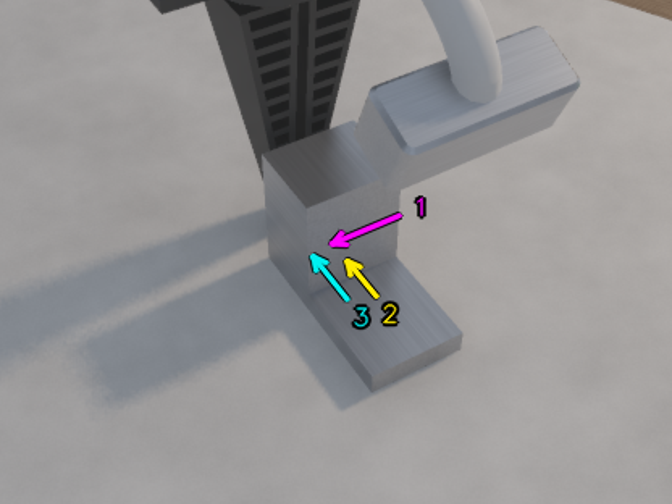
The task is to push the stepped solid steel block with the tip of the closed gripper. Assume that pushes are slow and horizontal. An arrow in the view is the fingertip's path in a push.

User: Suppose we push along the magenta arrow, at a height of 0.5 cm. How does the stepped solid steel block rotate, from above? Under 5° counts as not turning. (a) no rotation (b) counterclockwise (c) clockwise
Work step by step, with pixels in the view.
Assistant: The push goes from [399, 215] to [332, 243].
In the view, it goes mostly left.
The center of mass is at [341, 236]. Projected to the push's height, it's at [341, 268].
The push's line passes above the center of mass.
Pushing left, above the center of mass, turns it counterclockwise.
Answer: b
